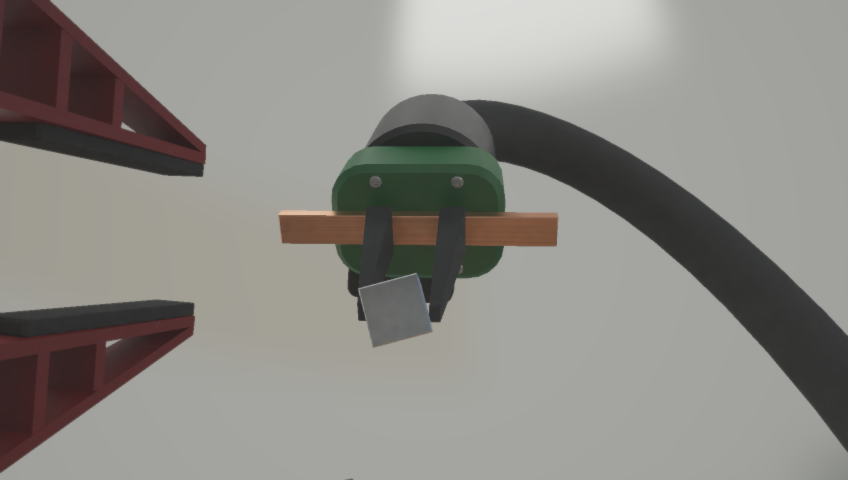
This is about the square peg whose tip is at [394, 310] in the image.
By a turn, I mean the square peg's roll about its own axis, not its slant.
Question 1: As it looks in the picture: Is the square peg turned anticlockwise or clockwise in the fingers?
Anticlockwise
